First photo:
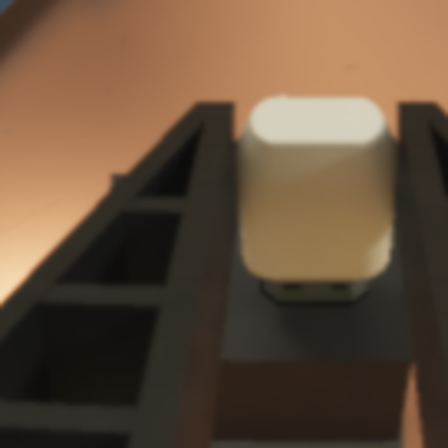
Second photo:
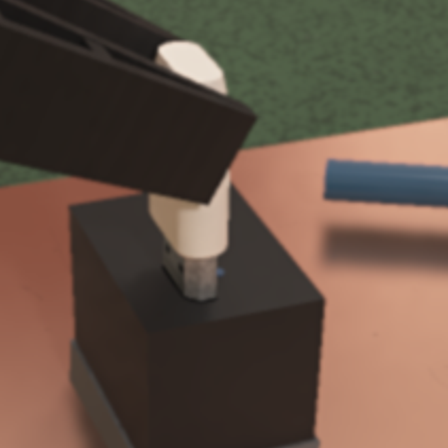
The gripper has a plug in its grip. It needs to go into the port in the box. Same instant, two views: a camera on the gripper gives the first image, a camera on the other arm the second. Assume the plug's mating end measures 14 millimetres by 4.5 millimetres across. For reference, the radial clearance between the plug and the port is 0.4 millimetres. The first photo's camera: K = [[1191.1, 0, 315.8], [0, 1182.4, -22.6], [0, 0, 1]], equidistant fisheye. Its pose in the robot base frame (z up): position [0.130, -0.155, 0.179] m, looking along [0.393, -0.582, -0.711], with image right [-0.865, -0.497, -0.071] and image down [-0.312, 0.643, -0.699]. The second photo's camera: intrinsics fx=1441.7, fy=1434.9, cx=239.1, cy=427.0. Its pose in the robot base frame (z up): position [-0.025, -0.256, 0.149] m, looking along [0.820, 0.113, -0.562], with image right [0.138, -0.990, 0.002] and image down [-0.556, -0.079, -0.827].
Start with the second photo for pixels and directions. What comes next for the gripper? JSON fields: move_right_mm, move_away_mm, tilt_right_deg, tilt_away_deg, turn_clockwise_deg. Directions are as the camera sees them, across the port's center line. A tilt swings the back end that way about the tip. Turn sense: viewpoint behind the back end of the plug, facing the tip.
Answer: {"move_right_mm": -0.1, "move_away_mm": 0.1, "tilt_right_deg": 0, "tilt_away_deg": 0, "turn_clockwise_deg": 0}
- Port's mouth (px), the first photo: (315, 288)
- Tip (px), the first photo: (315, 287)
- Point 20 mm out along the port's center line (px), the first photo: (315, 208)
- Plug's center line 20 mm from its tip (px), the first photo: (316, 207)
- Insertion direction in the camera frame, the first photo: [0.00, 0.70, 0.71]
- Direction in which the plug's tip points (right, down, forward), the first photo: [0.00, 0.70, 0.71]
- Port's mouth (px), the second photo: (186, 279)
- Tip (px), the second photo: (187, 278)
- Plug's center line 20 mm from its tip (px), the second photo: (188, 168)
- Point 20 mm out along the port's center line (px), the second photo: (187, 169)
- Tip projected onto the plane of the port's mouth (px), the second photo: (187, 279)
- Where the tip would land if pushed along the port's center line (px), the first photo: (315, 288)
